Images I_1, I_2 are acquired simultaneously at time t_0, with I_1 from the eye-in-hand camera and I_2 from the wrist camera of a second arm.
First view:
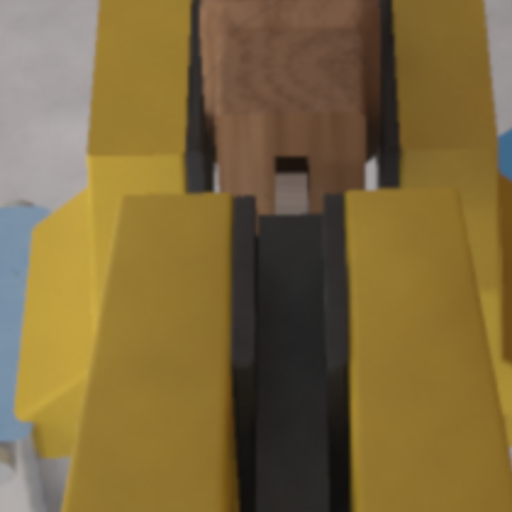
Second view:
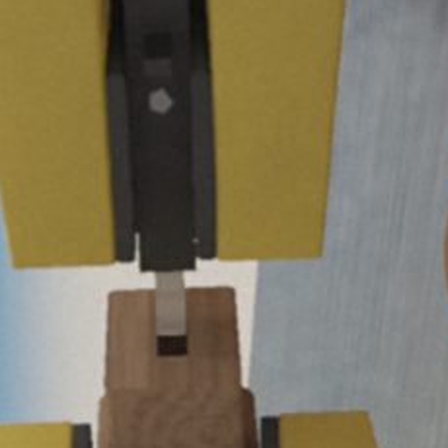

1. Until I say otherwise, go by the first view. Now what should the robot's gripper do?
It's lined up and straight, so slide it straight in.

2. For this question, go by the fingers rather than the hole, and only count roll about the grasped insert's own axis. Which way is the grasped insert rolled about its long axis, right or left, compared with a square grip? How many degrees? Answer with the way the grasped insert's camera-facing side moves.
0°
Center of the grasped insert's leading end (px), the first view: (292, 202)
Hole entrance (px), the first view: (292, 186)
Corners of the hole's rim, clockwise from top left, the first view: (274, 156), (308, 155), (310, 215), (276, 216)
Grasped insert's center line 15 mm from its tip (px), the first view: (293, 350)
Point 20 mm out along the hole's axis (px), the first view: (293, 385)
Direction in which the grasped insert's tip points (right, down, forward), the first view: [-0.03, -0.63, 0.78]
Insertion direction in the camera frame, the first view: [-0.02, -0.63, 0.78]
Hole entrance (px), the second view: (172, 335)
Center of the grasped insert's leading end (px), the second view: (171, 315)
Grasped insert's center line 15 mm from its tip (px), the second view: (164, 156)
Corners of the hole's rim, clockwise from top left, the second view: (156, 315), (187, 314), (188, 355), (156, 356)
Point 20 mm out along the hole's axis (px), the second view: (162, 121)
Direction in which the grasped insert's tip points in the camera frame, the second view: [0.03, 0.85, 0.53]
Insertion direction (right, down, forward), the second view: [0.03, 0.85, 0.53]
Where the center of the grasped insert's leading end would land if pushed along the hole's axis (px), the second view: (172, 334)
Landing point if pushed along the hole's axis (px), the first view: (292, 185)
